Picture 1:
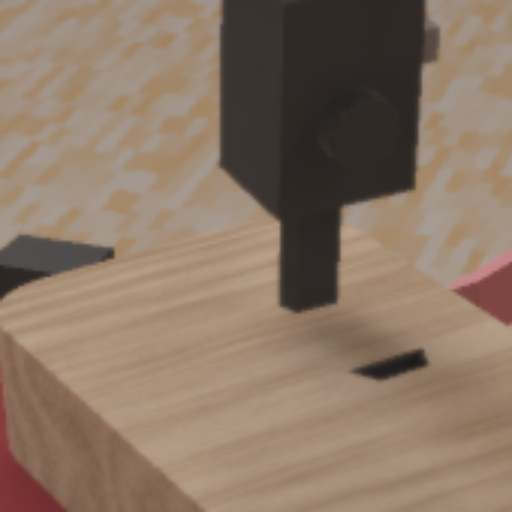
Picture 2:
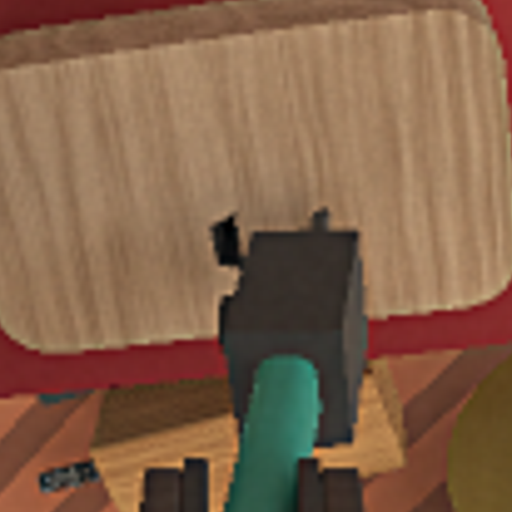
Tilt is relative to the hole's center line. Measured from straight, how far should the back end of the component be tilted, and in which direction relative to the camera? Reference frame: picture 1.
4°, away from the camera
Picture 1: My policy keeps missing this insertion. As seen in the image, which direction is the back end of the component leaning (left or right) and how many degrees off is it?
Right, 4 degrees
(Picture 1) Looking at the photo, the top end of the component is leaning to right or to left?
right
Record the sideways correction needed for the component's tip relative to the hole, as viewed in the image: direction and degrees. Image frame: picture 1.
Right, 4°
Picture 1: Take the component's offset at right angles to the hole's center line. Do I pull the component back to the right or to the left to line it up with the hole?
right
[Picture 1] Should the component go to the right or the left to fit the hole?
It should go to the right.
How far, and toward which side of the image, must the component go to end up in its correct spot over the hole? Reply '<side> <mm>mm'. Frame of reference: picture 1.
right 8mm
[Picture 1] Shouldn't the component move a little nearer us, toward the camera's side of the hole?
Yes
